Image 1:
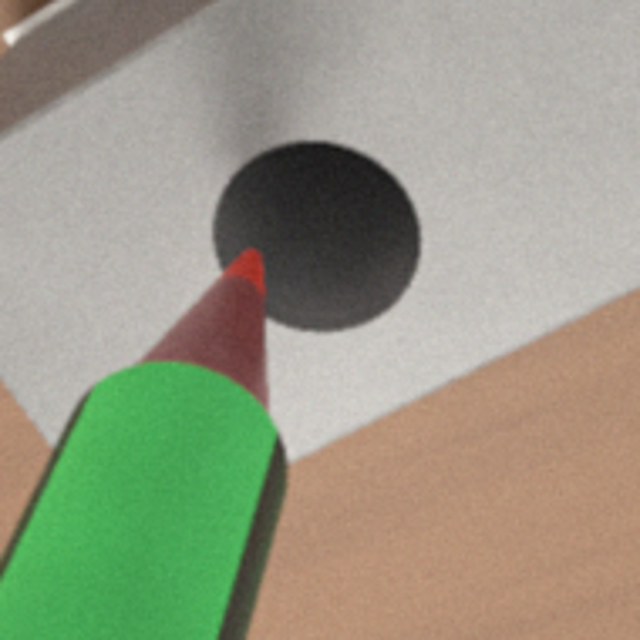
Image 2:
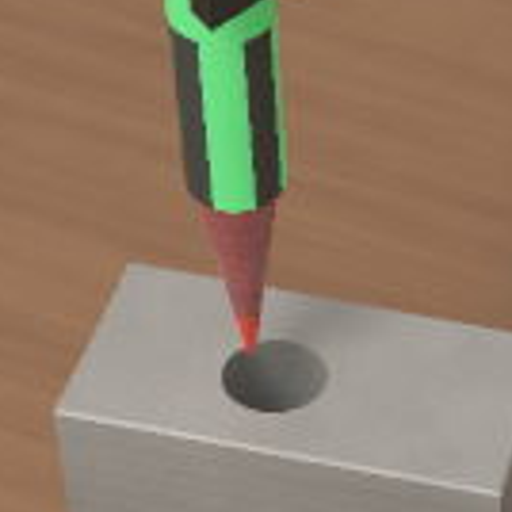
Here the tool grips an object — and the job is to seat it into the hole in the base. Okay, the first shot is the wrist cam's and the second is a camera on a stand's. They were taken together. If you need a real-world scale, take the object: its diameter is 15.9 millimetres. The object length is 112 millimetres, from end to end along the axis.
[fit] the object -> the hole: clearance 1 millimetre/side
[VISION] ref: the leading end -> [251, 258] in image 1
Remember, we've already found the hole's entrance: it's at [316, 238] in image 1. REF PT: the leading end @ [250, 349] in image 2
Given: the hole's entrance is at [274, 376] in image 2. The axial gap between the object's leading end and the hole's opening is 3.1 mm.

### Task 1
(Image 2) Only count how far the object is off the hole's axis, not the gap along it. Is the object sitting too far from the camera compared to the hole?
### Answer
Yes
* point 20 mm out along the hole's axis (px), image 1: [283, 341]
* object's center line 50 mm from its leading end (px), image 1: [132, 576]
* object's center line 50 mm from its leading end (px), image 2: [229, 103]
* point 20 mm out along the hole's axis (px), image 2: [267, 284]
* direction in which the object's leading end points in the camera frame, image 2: [-0.07, 0.62, 0.78]
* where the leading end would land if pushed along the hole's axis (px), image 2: [251, 363]
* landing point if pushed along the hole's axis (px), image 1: [257, 243]
